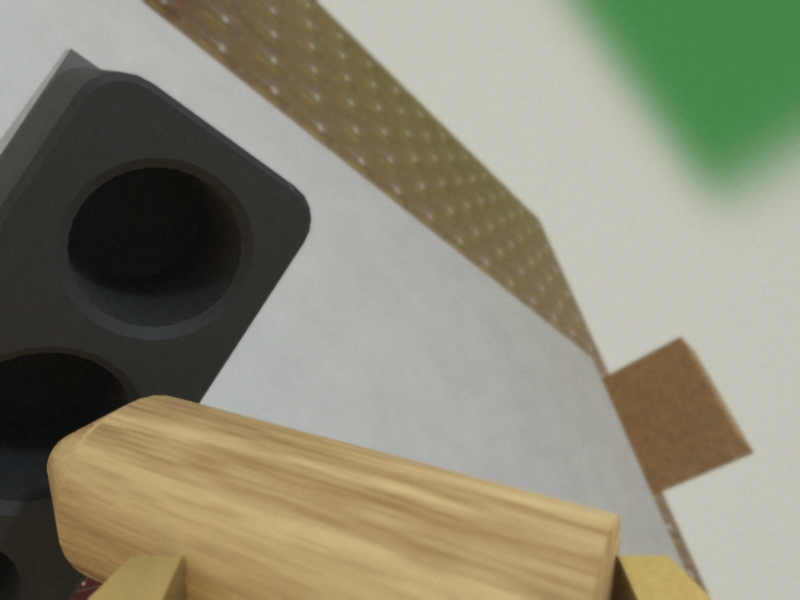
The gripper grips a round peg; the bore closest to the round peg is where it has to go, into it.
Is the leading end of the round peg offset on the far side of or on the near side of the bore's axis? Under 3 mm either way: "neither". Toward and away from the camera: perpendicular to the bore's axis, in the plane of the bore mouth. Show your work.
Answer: Tip at [73, 459], bore at [43, 433]
Gap along the axis ≈ 7.1 mm
Pushed straight in, it lands at [69, 439]
Its miss has a component of 11.1 px to the far side
Scale that way ≈ 4.6 px/mm
Offset = 11.1 / 4.6 = 2.4 mm
Answer: neither
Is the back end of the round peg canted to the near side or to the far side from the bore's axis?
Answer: near side
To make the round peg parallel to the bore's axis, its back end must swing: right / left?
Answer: left
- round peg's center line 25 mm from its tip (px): [170, 495]
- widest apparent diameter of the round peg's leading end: 60 px
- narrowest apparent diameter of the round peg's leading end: 43 px
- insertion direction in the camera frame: [-0.52, -0.32, 0.79]
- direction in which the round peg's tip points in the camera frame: [-0.89, -0.12, 0.45]
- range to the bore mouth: 13.5 cm
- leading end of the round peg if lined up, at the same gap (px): [45, 453]
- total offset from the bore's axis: 4.7 mm
